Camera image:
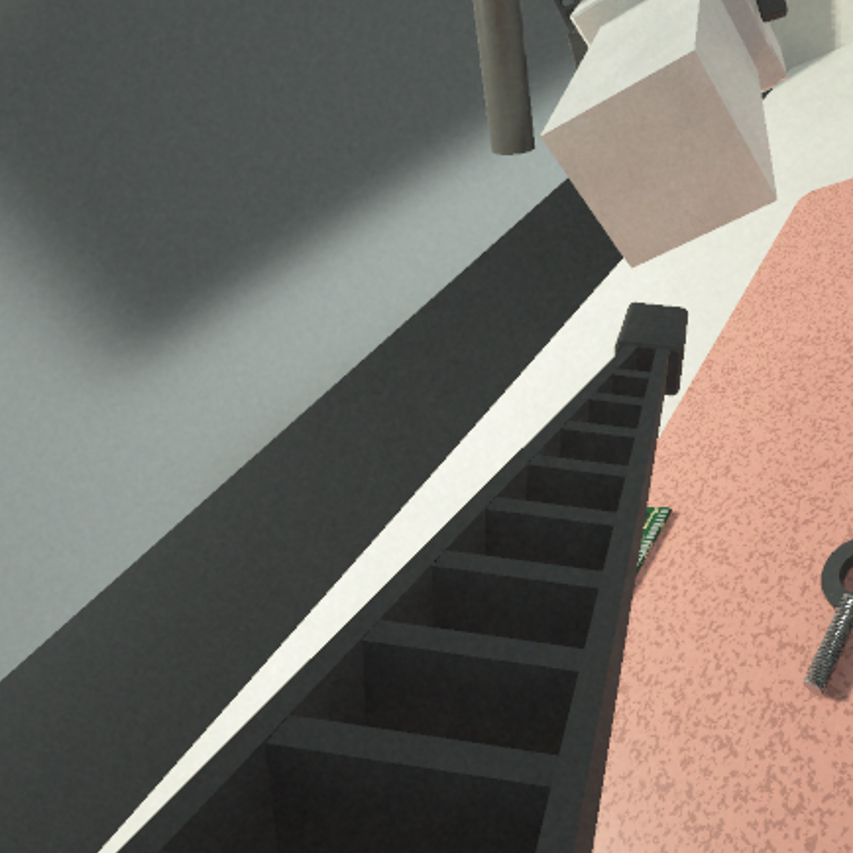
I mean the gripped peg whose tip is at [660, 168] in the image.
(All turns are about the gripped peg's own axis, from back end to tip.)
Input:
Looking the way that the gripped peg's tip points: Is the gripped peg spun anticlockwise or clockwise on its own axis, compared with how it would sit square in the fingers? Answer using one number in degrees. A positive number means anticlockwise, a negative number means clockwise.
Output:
-14.0
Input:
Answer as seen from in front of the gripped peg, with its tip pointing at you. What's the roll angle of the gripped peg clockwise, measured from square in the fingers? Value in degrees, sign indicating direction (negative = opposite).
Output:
-14.0
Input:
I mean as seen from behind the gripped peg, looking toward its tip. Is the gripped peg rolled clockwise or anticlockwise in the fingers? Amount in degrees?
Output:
14.0 degrees clockwise
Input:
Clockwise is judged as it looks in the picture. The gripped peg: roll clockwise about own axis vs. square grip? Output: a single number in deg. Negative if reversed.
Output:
-14.0
